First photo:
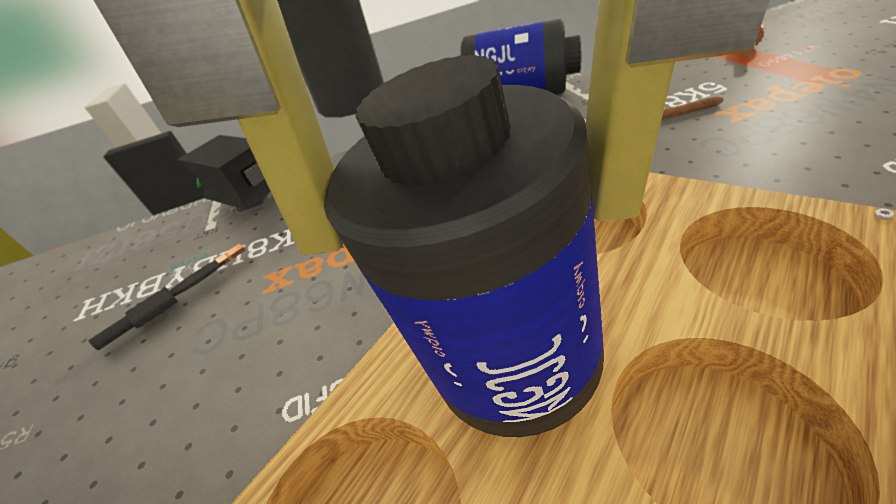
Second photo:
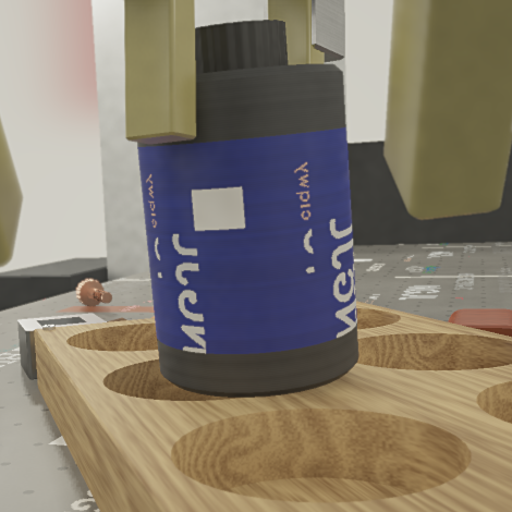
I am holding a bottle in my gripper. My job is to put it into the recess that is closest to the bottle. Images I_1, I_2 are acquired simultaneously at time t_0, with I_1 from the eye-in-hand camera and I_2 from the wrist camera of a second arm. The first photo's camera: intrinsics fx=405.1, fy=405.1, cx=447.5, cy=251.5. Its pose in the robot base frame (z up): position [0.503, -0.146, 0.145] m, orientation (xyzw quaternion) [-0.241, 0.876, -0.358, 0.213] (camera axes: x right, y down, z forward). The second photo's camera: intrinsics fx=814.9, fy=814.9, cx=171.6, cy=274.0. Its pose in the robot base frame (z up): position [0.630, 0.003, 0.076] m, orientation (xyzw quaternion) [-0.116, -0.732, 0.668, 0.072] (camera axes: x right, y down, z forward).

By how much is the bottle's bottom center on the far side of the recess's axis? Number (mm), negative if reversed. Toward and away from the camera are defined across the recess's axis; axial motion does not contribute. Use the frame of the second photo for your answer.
-3.3
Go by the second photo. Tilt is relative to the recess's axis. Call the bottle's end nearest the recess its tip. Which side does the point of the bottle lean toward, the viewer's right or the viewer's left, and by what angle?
The viewer's right, 2°
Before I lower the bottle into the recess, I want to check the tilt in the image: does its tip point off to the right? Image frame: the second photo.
Yes
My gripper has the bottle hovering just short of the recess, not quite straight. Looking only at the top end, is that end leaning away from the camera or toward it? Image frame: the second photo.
Toward the camera.
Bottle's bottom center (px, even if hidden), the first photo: x=515, y=354
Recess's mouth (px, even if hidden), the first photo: x=494, y=327
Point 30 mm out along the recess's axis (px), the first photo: x=482, y=269
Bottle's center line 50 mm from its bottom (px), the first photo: x=479, y=248
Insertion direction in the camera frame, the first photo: [0.20, 0.73, 0.65]
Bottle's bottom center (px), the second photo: x=258, y=366
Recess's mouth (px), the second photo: x=205, y=374
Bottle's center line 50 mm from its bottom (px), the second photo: x=244, y=188
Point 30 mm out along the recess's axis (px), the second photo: x=200, y=270
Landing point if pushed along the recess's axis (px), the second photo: x=258, y=375
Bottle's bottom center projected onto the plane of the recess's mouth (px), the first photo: x=516, y=359
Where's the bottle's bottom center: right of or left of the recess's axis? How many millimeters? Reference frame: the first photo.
Right, 5.3 mm
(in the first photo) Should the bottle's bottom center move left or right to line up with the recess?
Left
